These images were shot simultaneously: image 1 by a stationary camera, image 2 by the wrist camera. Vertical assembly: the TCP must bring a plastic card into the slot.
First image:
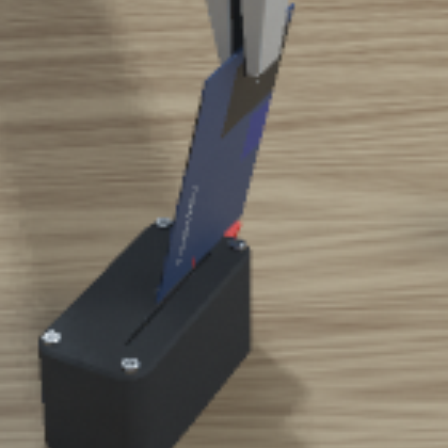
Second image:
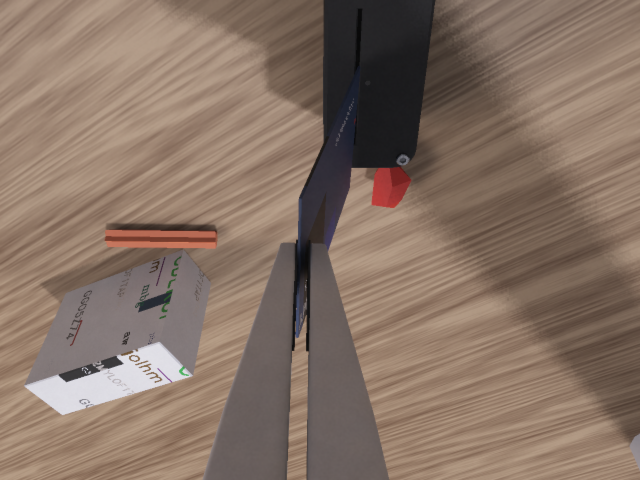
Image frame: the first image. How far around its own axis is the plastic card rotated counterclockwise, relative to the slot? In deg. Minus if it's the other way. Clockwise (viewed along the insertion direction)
-2

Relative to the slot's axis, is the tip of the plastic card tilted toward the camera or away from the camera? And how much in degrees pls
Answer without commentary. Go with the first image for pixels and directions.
away, 8 degrees

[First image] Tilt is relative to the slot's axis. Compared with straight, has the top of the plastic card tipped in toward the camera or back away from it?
It has tipped 8 degrees in toward the camera.

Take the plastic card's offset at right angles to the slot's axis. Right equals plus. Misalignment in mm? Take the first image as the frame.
10 mm

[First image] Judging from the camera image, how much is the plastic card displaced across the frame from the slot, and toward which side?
10 mm toward the right

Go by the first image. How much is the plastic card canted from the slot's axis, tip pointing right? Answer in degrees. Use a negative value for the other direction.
-11

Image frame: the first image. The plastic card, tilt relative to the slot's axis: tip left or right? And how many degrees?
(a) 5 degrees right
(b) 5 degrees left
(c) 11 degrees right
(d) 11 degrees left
d

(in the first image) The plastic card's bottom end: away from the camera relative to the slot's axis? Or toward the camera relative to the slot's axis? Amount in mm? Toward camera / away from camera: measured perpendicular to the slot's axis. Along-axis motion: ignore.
away, 17 mm

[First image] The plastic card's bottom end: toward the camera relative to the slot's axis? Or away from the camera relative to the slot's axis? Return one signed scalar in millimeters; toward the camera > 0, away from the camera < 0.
-17
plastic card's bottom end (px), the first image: (200, 258)
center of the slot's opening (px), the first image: (169, 295)
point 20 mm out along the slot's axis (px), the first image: (167, 241)
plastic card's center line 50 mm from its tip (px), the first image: (228, 136)
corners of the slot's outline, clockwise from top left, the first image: (206, 251), (210, 253), (129, 342), (125, 341)
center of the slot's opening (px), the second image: (356, 82)
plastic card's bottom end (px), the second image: (353, 131)
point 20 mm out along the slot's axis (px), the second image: (359, 108)
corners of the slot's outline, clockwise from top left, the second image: (358, 11), (362, 11), (355, 143), (352, 143)
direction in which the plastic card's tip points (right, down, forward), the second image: [0.23, -0.61, 0.76]
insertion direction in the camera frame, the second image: [0.00, -0.65, 0.76]
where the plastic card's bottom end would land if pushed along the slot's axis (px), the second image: (353, 128)
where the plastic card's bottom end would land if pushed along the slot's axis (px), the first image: (200, 263)
